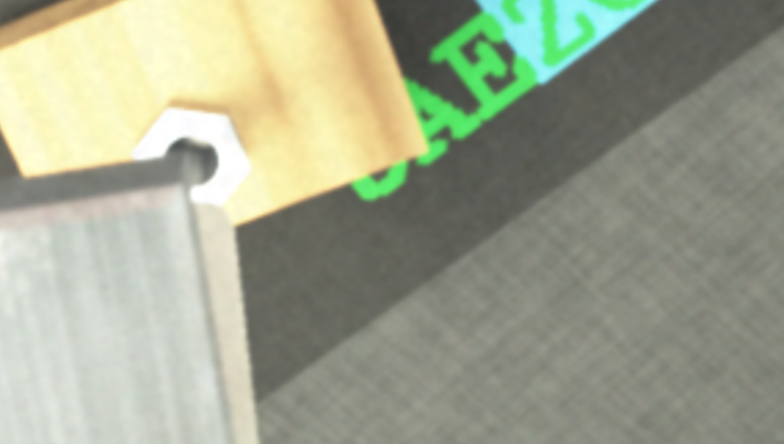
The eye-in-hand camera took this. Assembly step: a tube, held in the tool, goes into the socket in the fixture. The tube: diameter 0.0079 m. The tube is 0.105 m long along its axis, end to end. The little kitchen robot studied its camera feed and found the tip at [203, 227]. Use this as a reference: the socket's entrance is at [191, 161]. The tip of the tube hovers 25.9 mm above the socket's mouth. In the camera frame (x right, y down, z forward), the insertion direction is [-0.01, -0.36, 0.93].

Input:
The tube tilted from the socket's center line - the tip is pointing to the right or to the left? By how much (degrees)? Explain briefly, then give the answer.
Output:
Tip at [203, 227]
10 mm back along its center line: [205, 260]
If it were straight, that would be at [203, 258]
The difference has a component of 2.5 px to the right
At about 7.97 px/mm, that's 2.5 / 7.97 = 0.3 mm
Its tail end leans asin(0.3 / 10) = 2° that way, so its tip points to the left
=> left, 2°

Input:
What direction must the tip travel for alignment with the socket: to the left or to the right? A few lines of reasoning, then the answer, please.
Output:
Tip at [203, 227], socket at [191, 161]
Gap along the axis ≈ 25.9 mm
Pushed straight in, it lands at [204, 160]
Its miss has a component of 13.1 px to the right
Scale that way ≈ 6.62 px/mm
Offset = 13.1 / 6.62 = 2.0 mm
=> left

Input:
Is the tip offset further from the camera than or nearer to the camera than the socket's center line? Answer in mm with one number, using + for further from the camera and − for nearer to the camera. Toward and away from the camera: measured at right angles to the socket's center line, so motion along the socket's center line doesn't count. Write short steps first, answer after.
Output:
Tip at [203, 227], socket at [191, 161]
Gap along the axis ≈ 25.9 mm
Pushed straight in, it lands at [204, 160]
Its miss has a component of 1.8 px nearer to the camera
Scale that way ≈ 6.21 px/mm
Offset = 1.8 / 6.21 = 0.3 mm
=> -0.3

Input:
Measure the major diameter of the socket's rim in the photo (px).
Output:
60 px

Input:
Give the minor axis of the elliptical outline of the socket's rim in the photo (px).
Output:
56 px

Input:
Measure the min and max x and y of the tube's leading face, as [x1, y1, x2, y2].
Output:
[173, 199, 233, 254]

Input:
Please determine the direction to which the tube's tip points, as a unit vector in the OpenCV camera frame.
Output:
[-0.04, -0.39, 0.92]

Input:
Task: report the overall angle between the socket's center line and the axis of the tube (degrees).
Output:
2°
